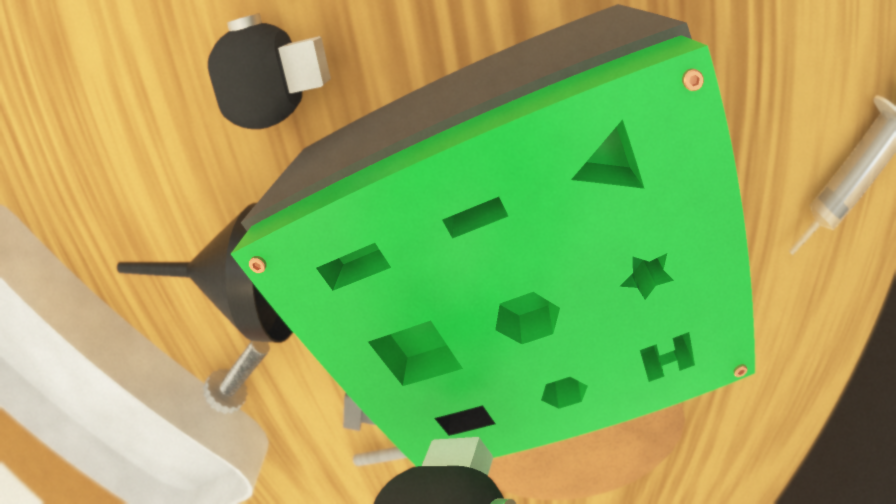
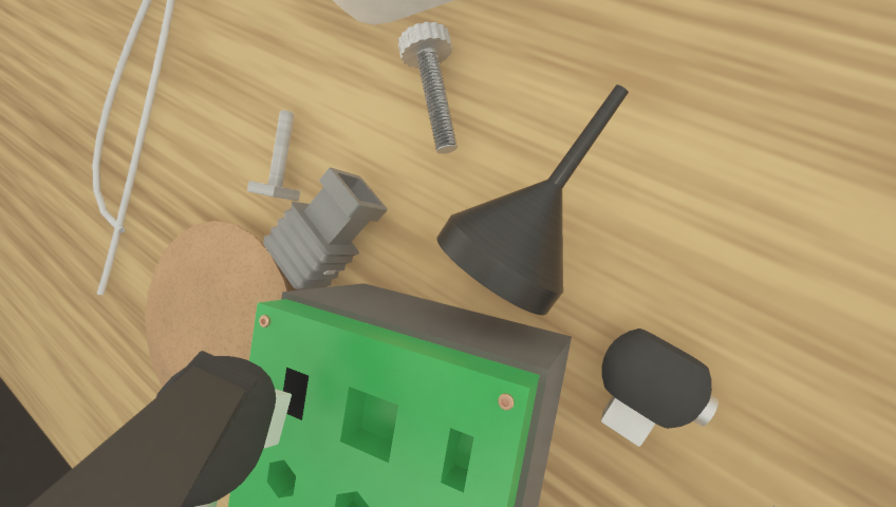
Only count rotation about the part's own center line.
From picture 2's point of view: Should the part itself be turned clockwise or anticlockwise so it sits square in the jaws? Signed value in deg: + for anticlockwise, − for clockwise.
-31

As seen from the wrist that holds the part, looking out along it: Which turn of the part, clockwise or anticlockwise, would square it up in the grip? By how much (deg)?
clockwise, 31 degrees

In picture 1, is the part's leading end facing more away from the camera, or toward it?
away

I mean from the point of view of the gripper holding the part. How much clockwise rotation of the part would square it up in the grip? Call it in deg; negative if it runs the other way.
+31

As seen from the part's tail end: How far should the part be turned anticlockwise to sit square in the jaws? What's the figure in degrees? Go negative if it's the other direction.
-31
